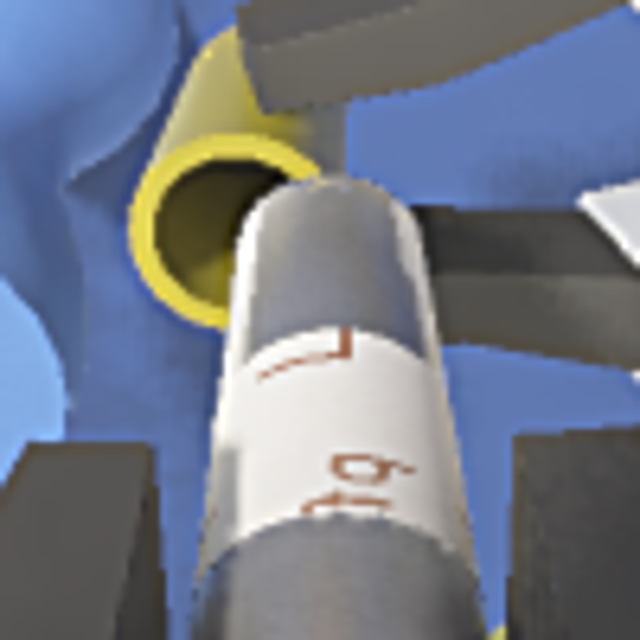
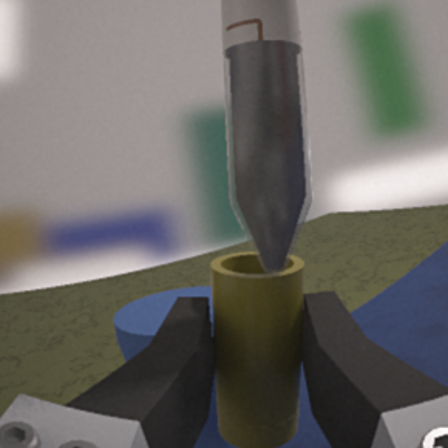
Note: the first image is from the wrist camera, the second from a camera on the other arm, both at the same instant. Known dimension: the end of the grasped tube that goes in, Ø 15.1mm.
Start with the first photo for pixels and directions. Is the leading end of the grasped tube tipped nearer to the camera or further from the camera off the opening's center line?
nearer

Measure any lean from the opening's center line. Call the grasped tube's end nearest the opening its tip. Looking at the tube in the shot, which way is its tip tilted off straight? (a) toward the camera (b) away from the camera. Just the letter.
a

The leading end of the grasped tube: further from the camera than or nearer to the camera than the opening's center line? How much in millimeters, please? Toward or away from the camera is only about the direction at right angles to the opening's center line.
5.2 mm nearer

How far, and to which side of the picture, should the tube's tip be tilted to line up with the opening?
2° to the right

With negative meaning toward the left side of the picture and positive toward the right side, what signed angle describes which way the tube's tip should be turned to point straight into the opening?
+2°
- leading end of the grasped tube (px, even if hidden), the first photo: (329, 197)
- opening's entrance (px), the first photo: (236, 234)
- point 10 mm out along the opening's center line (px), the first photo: (226, 275)
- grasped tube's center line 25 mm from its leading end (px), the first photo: (331, 320)
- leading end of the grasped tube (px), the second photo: (274, 271)
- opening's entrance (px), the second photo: (257, 263)
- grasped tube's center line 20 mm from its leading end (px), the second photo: (269, 166)
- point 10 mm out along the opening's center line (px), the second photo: (256, 217)
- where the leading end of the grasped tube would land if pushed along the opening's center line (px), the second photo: (274, 275)
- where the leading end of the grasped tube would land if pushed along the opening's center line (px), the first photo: (329, 194)

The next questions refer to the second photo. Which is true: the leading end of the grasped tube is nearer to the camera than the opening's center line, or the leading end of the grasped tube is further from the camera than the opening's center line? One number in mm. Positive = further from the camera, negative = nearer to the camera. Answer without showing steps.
-8.8

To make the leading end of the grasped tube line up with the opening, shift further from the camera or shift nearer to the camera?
further
